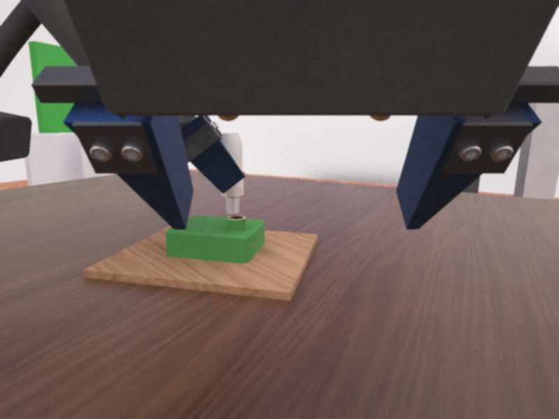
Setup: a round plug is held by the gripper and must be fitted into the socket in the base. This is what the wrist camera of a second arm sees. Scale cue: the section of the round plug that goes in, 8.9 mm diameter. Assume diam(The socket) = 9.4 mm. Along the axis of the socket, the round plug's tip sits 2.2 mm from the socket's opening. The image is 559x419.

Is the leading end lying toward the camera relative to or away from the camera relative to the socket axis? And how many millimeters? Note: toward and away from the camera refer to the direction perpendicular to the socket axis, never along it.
Unclear from this view: probably between 3 mm toward and 10 mm away. I'd look again from closer, or from another side.
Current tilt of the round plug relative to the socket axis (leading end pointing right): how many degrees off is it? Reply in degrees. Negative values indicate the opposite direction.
+1
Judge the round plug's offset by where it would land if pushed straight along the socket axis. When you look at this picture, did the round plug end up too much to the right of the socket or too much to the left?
left
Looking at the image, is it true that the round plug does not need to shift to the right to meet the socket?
No
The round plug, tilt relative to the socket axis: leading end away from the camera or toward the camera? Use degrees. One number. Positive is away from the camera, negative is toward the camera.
+3
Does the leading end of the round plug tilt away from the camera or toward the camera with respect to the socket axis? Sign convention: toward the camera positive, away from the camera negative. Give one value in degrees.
-3
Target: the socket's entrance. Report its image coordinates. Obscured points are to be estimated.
(236,217)
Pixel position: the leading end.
(233,214)
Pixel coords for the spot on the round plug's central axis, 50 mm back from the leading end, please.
(231,139)
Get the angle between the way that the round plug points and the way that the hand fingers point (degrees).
37°
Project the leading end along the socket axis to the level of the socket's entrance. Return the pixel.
(233,217)
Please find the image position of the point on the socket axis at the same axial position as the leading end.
(236,214)
